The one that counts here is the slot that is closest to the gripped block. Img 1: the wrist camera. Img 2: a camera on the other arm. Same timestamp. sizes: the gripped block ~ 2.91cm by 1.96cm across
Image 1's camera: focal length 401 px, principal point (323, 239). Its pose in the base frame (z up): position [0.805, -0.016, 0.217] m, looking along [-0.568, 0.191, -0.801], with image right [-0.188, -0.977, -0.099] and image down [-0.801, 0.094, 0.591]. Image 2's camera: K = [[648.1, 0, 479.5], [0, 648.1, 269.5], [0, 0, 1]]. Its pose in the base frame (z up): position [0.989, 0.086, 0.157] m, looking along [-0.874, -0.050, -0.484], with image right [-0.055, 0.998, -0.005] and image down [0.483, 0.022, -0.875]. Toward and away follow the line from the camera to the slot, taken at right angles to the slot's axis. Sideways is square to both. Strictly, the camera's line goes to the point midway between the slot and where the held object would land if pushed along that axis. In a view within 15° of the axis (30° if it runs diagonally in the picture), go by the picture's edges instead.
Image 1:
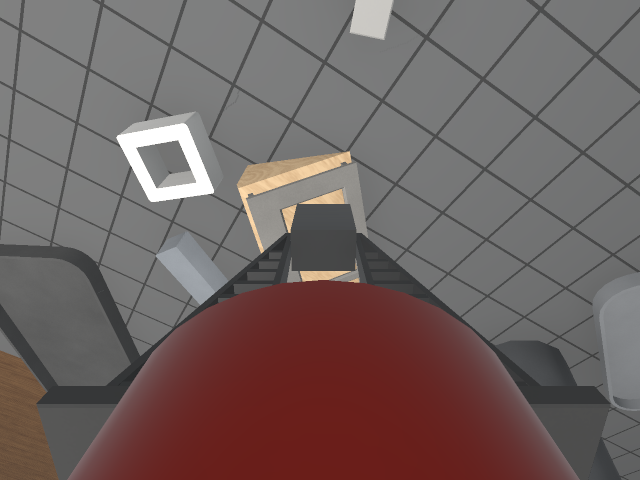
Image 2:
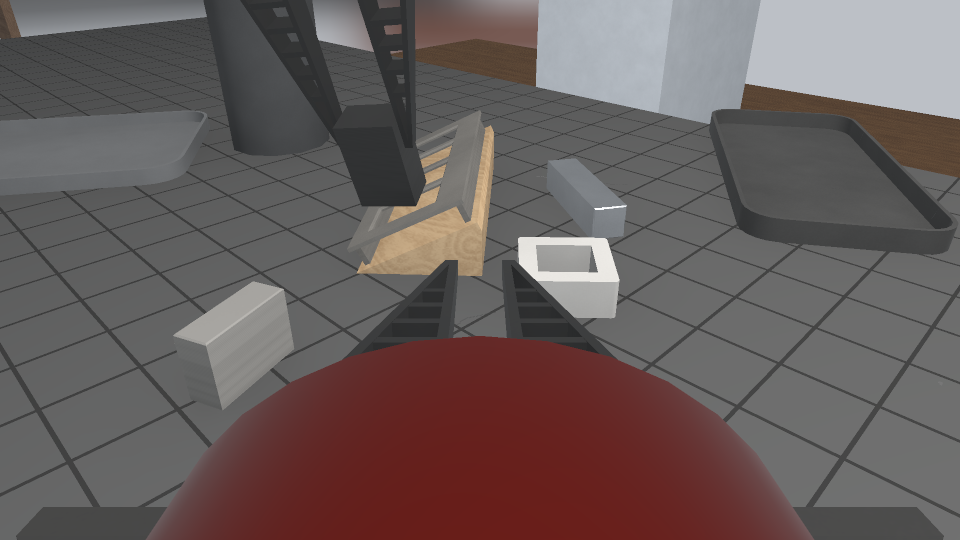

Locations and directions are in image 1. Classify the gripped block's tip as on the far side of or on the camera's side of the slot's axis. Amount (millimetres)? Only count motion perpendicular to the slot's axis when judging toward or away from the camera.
camera's side, 3.1 mm
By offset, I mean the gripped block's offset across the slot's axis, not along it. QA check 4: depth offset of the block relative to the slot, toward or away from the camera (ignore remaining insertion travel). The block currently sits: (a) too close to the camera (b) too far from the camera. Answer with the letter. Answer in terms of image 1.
a
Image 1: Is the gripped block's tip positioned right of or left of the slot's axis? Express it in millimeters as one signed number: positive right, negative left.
2.1
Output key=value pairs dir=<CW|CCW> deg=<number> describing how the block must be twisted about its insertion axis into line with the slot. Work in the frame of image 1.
dir=CCW deg=13.6
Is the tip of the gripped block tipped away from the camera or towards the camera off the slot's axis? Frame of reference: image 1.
away
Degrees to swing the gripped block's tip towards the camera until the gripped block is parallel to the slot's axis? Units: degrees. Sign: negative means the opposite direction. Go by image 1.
20.5
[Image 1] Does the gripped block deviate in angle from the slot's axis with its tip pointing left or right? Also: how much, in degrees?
right, 10.1°
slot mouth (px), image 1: (317, 219)
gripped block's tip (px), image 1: (323, 221)
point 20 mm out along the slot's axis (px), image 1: (329, 236)
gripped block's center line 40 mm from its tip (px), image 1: (323, 246)
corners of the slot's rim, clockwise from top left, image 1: (282, 210), (343, 189), (350, 228), (293, 249)
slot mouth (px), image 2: (405, 205)
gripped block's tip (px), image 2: (394, 193)
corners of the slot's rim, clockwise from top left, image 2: (380, 208), (439, 181), (434, 201), (370, 229)
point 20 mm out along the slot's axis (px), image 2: (386, 171)
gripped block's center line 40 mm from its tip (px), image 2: (372, 125)
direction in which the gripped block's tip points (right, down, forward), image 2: [0.17, 0.71, 0.69]
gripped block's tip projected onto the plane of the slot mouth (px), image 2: (403, 208)
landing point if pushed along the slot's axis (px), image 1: (318, 214)
